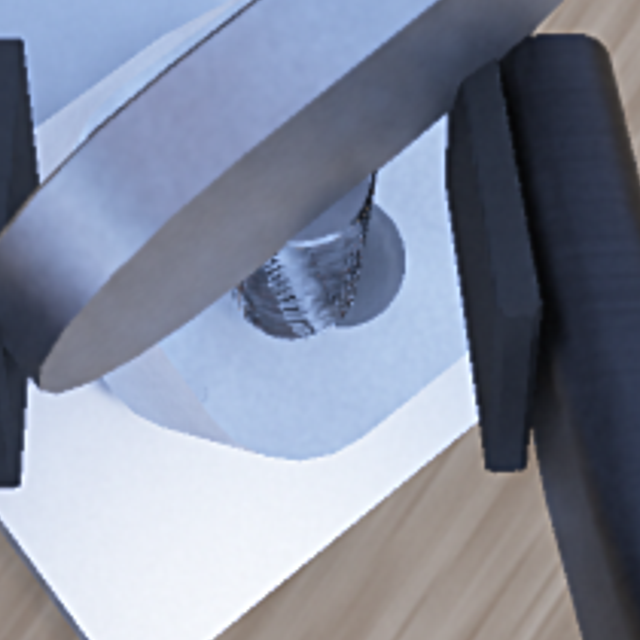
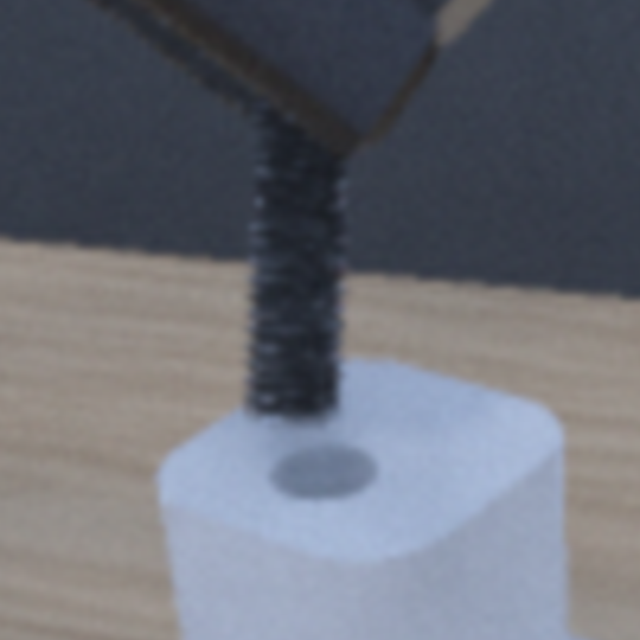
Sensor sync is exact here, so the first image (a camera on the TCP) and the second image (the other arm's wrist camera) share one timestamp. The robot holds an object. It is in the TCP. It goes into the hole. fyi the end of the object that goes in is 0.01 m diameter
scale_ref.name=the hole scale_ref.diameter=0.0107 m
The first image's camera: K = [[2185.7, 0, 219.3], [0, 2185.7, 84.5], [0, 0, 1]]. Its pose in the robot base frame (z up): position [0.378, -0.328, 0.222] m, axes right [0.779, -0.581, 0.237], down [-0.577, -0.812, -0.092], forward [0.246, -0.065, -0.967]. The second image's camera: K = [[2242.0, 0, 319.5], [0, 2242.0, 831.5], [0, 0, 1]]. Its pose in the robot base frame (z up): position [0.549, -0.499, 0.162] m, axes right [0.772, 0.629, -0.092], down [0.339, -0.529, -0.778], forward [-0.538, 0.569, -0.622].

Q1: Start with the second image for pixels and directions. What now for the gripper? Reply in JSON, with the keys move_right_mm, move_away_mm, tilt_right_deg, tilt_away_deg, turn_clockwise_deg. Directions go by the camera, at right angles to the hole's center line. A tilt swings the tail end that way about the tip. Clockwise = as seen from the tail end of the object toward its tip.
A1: {"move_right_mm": 2.6, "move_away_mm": -4.8, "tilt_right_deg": -8, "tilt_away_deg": -17, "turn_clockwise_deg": 0}
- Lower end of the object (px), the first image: (292, 279)
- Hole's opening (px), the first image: (342, 260)
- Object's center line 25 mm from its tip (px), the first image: (297, 204)
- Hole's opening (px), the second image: (324, 472)
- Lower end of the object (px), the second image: (292, 416)
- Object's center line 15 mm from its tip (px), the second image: (297, 259)
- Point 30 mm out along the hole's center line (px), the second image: (294, 176)
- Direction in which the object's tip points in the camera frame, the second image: [-0.04, 0.93, 0.37]
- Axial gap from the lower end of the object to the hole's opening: 3.8 mm
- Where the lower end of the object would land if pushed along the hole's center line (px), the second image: (296, 451)
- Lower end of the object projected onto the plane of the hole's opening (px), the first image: (279, 280)

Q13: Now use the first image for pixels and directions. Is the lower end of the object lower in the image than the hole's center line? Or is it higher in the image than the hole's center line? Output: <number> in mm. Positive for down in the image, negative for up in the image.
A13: 1.4
